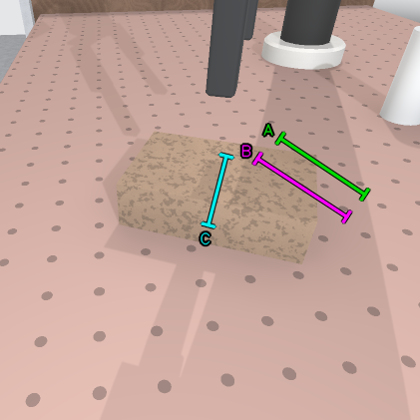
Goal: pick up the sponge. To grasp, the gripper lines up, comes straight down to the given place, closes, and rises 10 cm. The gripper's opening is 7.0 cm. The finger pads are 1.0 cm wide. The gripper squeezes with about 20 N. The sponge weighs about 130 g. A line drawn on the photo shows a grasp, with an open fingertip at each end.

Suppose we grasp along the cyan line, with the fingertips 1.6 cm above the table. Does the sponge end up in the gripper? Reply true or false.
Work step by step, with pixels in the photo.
Open fingertips: [208, 225] and [226, 156]
Way in: clear.
The fingers overlap it by 1.1 cm from their tips.
Width at the pads: 6.2 cm
Once gripped, the pads press on it head-on.
Weight: about 130 g
Center of mass: [218, 189], 0.1 cm horizontally from the middle of where it's gripped
The pads can hold that.
Answer: true
